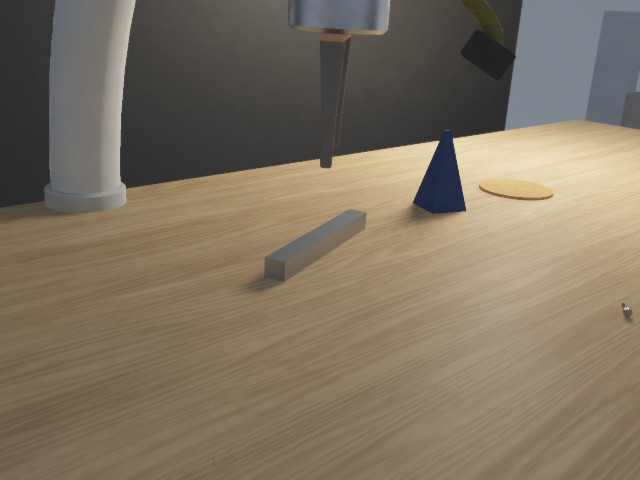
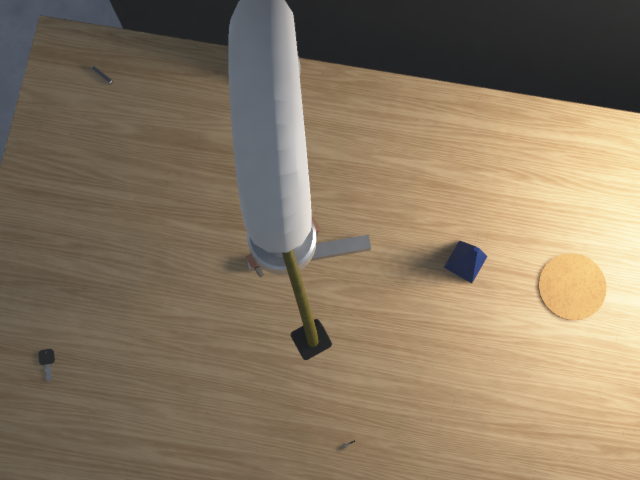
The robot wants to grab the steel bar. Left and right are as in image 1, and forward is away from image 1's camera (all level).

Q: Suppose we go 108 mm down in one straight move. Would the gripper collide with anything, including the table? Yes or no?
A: Yes
